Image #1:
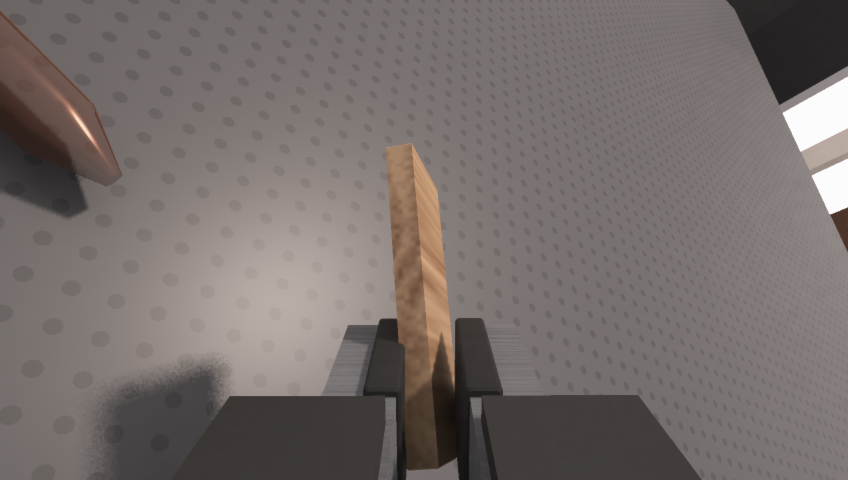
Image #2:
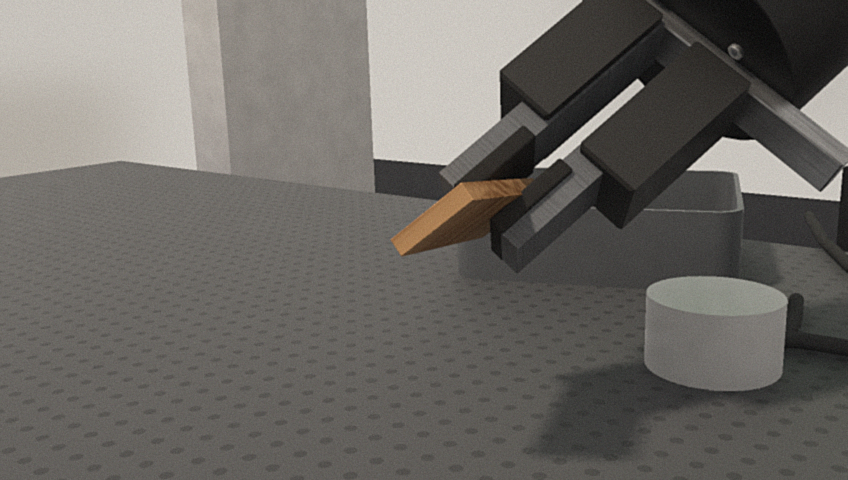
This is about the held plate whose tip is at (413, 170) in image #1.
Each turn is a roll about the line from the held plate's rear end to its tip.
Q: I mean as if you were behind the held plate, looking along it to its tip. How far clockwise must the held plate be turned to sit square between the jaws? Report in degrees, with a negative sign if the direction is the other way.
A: 13
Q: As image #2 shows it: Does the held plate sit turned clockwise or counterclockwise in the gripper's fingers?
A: Clockwise
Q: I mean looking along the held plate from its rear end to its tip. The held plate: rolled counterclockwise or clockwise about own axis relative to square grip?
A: Counterclockwise
